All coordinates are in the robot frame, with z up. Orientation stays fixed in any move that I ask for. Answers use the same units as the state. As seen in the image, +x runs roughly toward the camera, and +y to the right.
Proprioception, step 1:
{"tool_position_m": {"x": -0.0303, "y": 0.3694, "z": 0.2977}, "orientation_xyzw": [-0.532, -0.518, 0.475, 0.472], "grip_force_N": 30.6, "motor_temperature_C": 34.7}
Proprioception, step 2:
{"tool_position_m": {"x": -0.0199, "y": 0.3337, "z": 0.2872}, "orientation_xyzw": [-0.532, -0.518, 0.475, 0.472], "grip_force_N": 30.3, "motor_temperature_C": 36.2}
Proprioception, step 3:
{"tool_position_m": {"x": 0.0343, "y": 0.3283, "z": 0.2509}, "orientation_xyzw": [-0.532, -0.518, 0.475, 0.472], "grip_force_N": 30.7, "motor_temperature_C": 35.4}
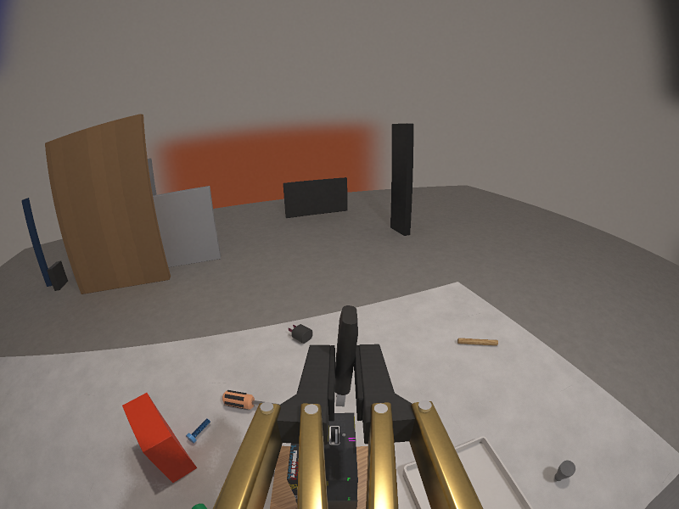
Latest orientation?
[-0.532, -0.518, 0.475, 0.472]

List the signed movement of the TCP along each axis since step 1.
{"x": 0.0646, "y": -0.0411, "z": -0.0468}

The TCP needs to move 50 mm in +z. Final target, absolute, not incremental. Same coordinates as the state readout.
{"x": 0.0343, "y": 0.3283, "z": 0.3009}
